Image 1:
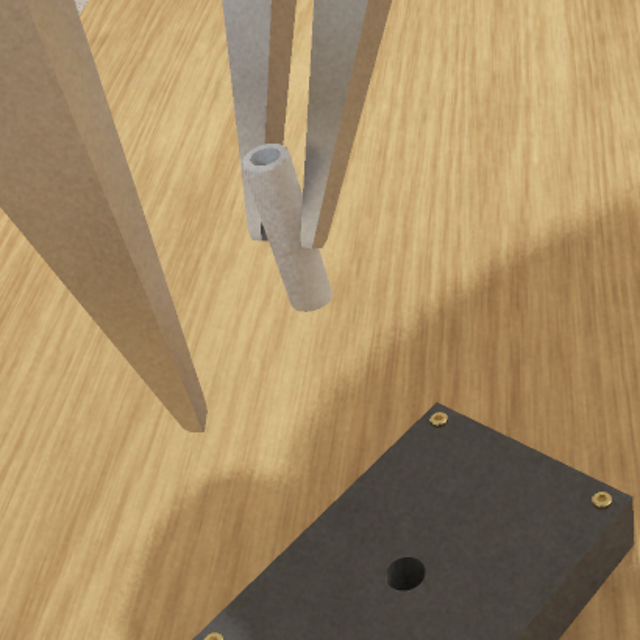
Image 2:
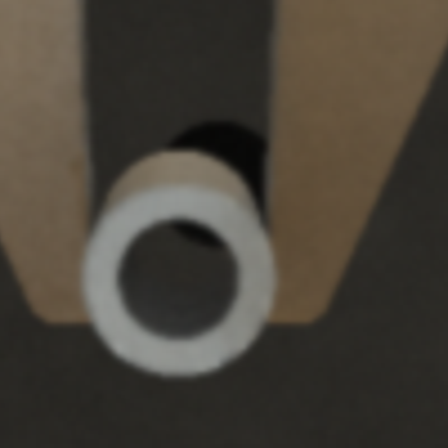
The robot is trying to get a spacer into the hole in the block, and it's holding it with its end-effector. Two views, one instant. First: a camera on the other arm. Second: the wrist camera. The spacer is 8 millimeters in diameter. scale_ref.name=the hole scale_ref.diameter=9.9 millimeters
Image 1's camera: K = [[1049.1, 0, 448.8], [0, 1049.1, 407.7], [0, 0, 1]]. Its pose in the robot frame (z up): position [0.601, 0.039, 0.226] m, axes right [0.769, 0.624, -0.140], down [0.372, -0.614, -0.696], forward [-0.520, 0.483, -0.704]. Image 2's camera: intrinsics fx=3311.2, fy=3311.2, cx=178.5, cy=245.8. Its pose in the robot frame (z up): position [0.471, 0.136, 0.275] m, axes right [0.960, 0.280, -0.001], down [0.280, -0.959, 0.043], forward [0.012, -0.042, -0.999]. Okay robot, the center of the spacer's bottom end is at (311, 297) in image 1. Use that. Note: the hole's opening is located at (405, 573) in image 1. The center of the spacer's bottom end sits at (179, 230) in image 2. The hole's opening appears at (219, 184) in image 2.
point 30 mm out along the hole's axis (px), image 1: (382, 494)
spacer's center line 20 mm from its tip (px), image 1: (282, 209)
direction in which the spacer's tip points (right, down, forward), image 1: [0.15, 0.68, 0.72]
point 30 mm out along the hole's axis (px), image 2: (224, 195)
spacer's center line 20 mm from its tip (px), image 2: (178, 260)
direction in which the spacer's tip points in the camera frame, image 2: [0.00, -0.07, 1.00]
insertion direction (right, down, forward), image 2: [0.00, -0.04, 1.00]
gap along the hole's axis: 86.7 mm
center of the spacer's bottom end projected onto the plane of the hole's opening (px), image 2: (180, 187)
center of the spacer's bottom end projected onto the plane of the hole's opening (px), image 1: (394, 571)

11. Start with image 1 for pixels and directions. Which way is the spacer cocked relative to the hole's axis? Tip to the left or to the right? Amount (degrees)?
1° right

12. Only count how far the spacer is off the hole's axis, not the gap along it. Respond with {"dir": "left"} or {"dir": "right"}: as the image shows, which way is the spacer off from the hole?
{"dir": "left"}

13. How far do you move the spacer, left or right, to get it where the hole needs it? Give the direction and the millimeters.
2.5 mm right

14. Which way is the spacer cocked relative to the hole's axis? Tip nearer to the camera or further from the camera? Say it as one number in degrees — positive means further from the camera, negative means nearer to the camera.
1

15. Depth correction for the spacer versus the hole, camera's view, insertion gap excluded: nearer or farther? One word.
nearer

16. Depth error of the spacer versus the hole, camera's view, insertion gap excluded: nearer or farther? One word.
farther
